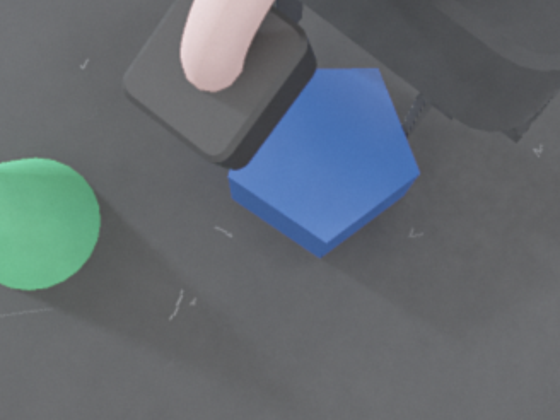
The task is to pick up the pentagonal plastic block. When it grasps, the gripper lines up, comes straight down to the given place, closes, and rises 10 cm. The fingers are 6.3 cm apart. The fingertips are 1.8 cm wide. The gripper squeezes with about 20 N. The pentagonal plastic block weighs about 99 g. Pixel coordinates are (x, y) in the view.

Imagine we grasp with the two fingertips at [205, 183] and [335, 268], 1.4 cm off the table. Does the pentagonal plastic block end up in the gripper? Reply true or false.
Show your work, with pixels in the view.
Way in: clear.
The fingers overlap it by 1.6 cm from their tips.
Width at the pads: 4.7 cm
Once gripped, the pads press on it about 20° from head-on.
Weight: about 99 g
Center of mass: [319, 158], 3.0 cm horizontally from the middle of where it's gripped
The pads can hold that.
Answer: true
